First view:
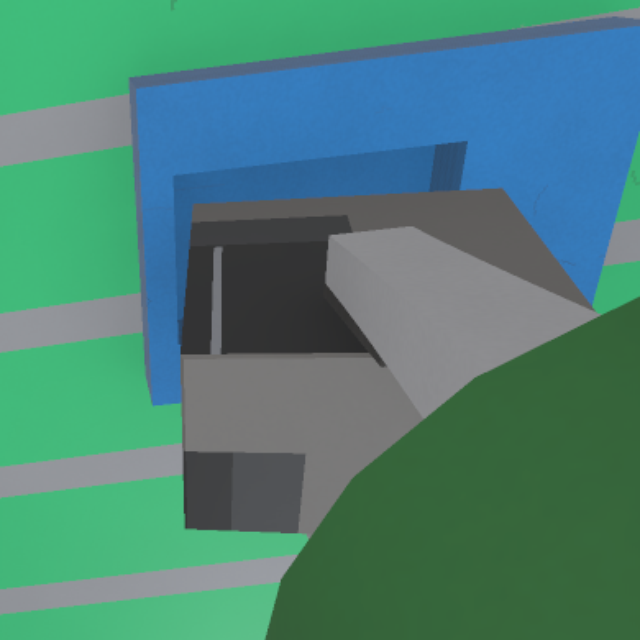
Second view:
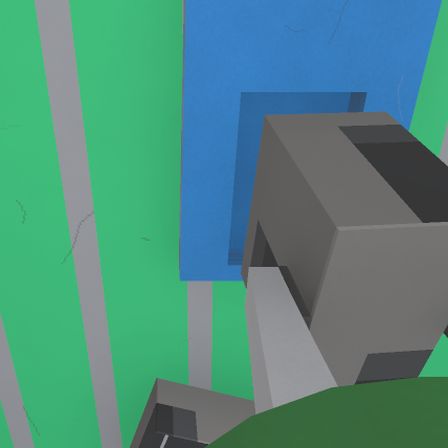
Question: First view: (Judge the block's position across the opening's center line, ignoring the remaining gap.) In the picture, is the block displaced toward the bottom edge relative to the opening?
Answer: Yes
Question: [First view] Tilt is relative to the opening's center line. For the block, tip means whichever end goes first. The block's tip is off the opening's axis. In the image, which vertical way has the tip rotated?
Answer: Up
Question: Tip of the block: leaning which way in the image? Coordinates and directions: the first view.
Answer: Right
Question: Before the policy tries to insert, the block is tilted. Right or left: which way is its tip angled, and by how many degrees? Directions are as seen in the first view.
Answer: Right, 10.2 degrees
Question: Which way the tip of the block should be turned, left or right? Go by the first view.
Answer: It should be turned to the left.
